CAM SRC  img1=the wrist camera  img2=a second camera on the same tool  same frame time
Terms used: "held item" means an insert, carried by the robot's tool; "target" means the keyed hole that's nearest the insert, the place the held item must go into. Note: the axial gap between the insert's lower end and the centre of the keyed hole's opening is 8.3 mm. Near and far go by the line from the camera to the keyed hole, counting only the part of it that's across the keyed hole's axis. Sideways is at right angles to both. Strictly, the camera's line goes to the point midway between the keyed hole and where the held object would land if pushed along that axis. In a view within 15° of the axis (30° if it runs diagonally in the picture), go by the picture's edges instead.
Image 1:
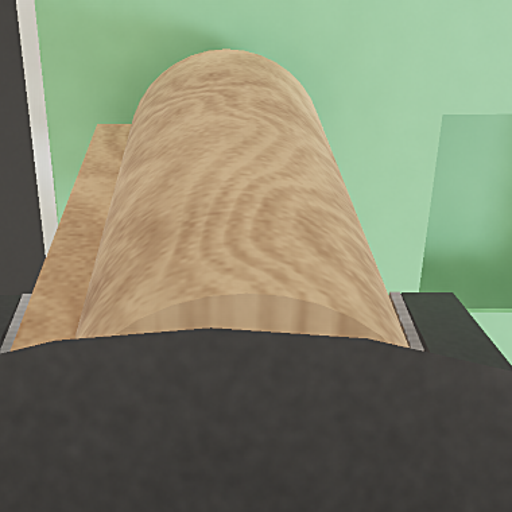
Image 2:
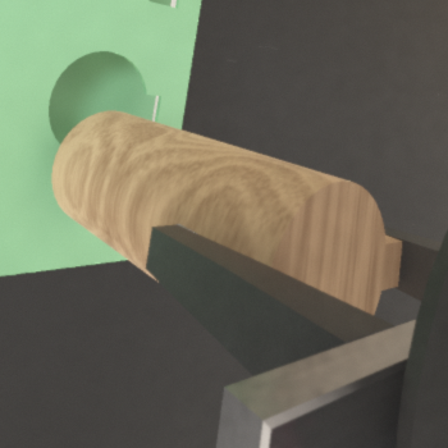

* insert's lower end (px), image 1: x=225, y=147
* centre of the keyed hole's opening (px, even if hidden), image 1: x=229, y=221
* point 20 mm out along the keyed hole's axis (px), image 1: x=231, y=266
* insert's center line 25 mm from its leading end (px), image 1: x=228, y=200
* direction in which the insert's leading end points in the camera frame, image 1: [0.00, -0.50, 0.86]
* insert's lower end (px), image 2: x=105, y=166
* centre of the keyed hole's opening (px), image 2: x=100, y=104
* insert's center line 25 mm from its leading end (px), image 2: x=148, y=187
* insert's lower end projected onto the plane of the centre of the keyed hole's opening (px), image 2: x=93, y=160
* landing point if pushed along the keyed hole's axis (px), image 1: x=224, y=133
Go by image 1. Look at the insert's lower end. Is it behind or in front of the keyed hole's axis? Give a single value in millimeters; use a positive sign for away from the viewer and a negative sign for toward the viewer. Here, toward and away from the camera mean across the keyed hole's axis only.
-17.9
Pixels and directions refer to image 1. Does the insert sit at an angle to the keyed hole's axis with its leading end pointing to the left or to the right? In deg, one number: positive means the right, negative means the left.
0
